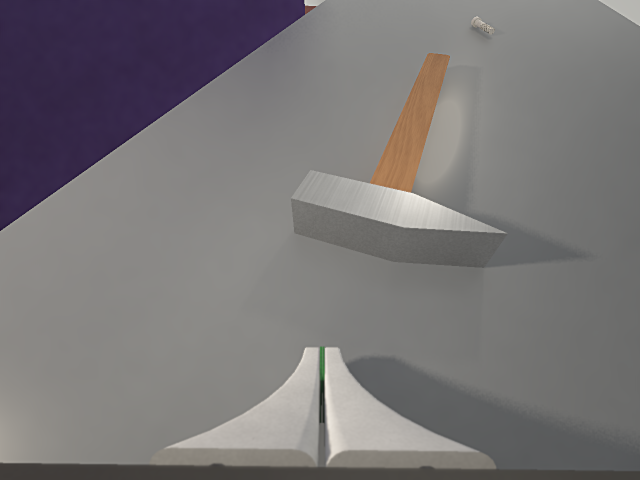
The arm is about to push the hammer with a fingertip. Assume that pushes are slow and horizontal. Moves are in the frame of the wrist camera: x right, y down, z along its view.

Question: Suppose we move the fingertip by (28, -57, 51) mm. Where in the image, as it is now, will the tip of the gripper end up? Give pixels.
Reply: (372, 221)

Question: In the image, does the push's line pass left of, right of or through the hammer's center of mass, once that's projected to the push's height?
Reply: Through it

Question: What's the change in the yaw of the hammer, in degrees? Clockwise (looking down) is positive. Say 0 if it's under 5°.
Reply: 0
